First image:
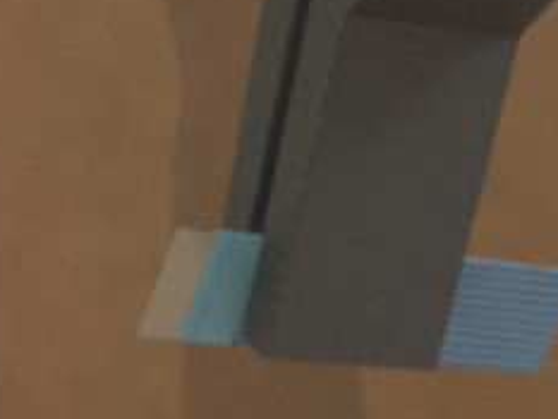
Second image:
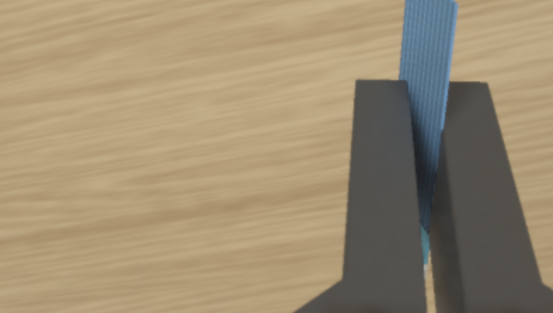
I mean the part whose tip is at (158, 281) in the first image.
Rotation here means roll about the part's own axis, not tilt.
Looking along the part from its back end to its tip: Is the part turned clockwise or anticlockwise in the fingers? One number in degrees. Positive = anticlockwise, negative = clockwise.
19.2
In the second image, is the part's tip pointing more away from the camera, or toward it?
Away
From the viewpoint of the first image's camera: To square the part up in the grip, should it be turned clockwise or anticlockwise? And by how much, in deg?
19.2° anticlockwise
